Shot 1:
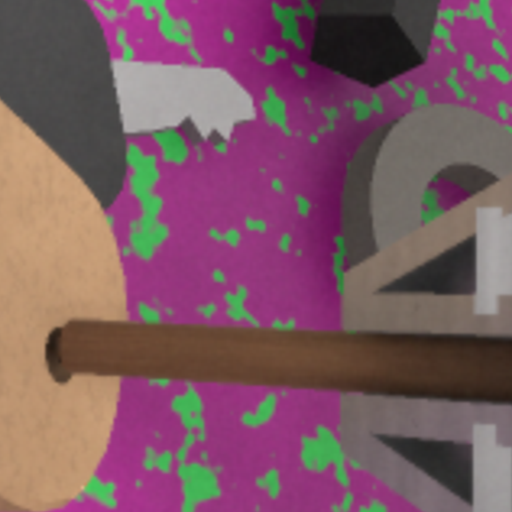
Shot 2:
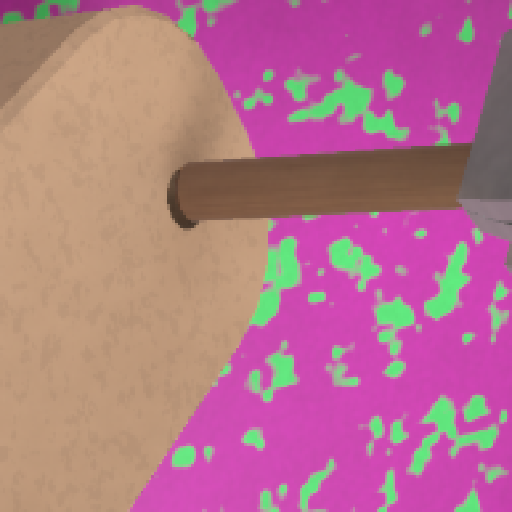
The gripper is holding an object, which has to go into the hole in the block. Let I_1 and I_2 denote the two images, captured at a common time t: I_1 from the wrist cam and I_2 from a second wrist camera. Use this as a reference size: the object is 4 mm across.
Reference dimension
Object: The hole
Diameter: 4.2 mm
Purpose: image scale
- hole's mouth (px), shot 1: [60, 355]
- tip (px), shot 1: [64, 345]
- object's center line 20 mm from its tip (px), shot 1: [330, 360]
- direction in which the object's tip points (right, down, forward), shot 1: [-0.84, 0.02, 0.54]
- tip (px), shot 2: [184, 192]
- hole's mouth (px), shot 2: [186, 198]
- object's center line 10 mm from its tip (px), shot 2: [317, 184]
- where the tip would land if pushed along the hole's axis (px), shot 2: [180, 192]
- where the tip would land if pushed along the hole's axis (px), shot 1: [60, 345]

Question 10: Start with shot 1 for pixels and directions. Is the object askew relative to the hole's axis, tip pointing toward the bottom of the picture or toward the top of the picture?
up

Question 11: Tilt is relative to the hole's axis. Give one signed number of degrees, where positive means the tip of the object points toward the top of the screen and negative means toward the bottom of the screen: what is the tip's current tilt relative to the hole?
6.2

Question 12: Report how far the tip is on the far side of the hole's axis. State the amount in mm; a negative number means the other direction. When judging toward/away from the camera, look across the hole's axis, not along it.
+0.1

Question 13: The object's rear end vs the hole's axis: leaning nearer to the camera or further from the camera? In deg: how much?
4.0° further

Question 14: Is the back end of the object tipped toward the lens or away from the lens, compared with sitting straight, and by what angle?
Away from the lens, 4.0°

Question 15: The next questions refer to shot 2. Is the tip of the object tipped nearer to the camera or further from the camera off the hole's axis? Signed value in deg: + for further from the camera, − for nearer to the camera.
-7.3

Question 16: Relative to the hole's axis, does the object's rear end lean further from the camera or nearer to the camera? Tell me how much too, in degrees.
7.3° further
